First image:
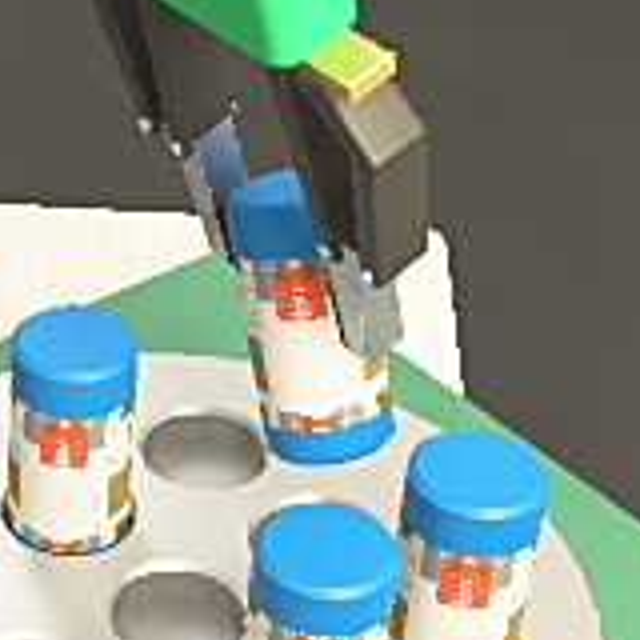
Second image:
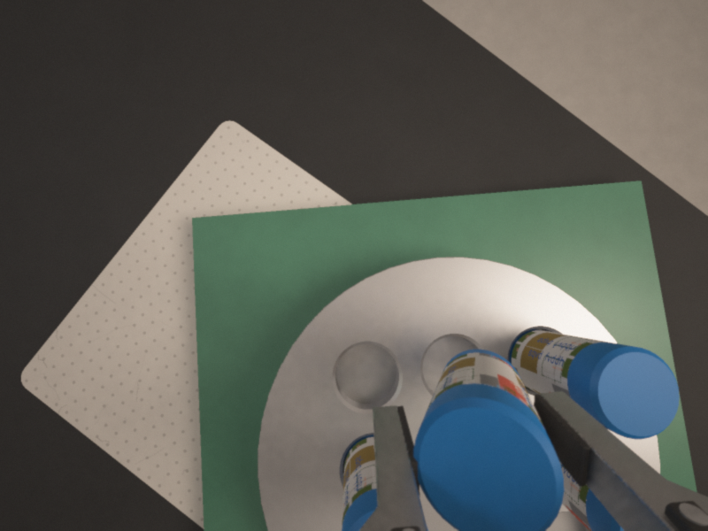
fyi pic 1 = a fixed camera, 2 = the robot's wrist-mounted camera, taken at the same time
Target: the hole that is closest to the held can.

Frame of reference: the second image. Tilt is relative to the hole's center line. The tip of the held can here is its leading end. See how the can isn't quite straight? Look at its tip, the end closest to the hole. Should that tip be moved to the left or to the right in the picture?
Left
